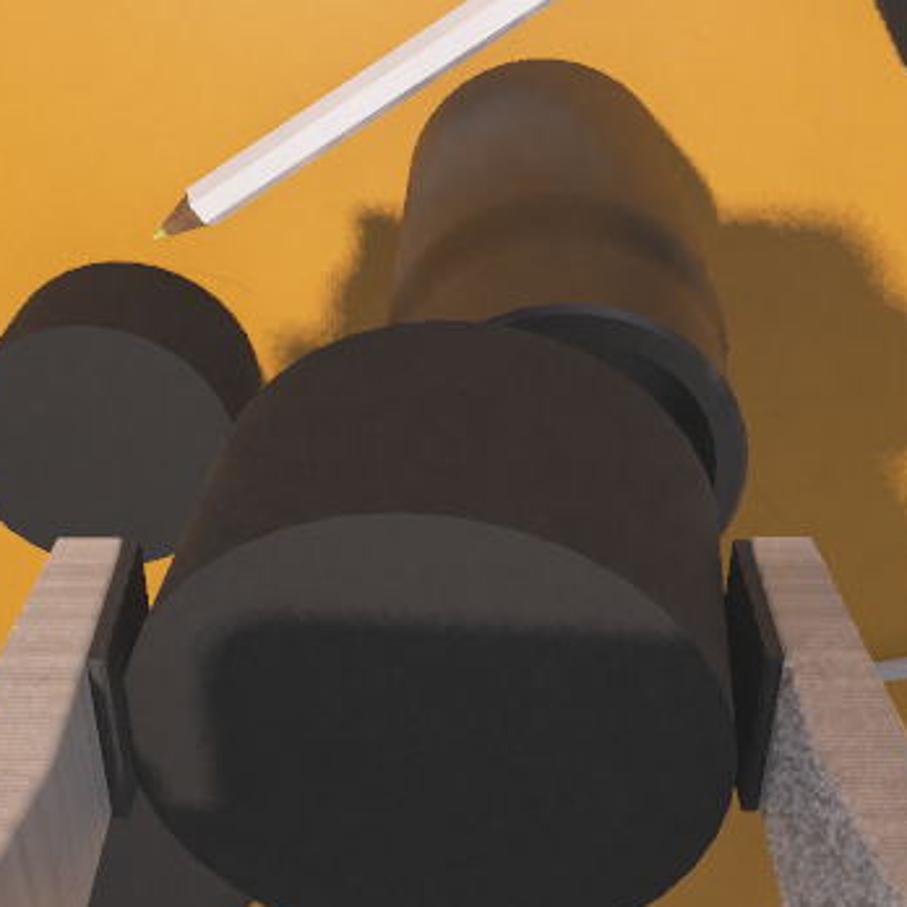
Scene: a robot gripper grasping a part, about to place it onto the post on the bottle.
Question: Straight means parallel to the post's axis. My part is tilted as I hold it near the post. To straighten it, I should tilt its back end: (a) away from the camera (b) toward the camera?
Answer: b
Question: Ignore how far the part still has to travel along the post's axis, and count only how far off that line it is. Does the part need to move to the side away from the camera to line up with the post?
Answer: Yes
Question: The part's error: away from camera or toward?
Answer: Toward the camera.
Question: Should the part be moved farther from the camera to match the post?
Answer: Yes
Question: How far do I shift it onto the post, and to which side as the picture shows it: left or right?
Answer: 11.0 mm to the right
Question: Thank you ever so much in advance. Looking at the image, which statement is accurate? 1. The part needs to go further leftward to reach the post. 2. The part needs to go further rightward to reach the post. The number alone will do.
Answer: 2
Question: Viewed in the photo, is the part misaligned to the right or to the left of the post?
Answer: Left
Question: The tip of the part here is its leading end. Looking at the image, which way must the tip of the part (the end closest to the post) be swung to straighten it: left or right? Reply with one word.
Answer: left
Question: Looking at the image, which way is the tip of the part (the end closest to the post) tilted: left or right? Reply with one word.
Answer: right
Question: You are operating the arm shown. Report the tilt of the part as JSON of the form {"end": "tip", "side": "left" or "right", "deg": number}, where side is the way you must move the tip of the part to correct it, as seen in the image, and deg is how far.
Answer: {"end": "tip", "side": "left", "deg": 5}
